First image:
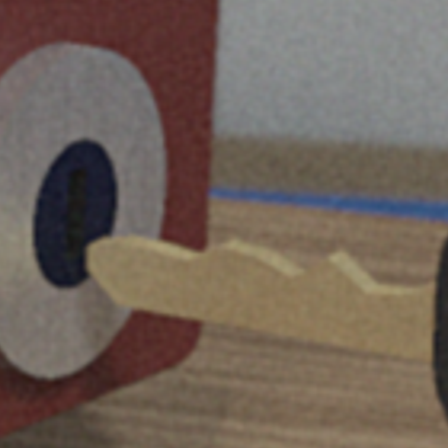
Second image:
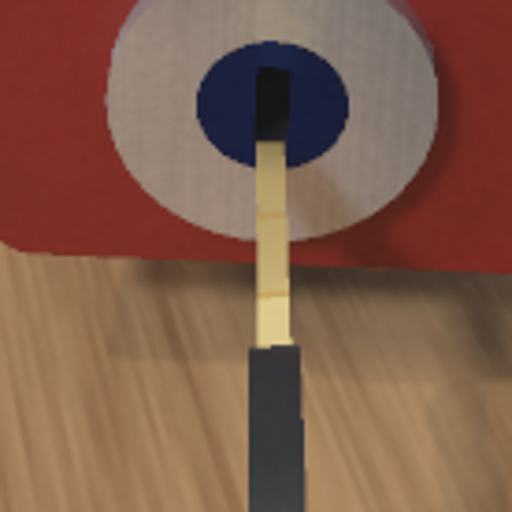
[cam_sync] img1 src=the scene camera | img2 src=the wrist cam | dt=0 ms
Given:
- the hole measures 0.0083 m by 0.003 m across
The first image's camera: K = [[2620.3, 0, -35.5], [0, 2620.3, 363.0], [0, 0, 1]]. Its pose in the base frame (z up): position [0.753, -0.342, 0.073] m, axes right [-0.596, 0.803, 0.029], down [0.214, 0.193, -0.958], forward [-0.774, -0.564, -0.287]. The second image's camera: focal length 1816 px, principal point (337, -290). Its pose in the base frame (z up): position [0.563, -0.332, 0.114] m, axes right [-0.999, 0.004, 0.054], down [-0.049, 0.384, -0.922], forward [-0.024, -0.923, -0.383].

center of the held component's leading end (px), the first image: (95, 254)
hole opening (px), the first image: (75, 214)
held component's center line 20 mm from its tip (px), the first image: (296, 288)
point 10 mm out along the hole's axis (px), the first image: (170, 232)
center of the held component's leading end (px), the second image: (270, 153)
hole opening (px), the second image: (272, 106)
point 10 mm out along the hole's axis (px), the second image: (269, 176)
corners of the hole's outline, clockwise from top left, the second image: (257, 66), (291, 68), (287, 146), (253, 144)
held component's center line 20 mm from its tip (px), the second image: (273, 304)
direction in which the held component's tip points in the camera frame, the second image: [-0.05, -0.37, 0.93]
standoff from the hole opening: 2 mm
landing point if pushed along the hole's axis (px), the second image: (271, 137)
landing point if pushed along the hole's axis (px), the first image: (74, 250)
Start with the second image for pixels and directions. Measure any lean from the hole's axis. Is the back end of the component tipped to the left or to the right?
right
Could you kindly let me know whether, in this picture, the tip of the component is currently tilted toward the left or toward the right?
The tip is tilted toward the left.
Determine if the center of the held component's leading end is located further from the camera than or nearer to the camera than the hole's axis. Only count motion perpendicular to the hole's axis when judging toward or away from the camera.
further
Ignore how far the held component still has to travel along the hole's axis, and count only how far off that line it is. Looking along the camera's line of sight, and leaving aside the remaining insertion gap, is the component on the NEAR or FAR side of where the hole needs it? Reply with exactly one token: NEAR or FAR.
FAR
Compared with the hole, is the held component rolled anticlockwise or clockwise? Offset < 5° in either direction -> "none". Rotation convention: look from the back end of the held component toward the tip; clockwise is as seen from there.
none
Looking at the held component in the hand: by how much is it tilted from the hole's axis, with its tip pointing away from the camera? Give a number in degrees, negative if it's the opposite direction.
1
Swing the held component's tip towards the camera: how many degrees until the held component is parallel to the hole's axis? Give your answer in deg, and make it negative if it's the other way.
1
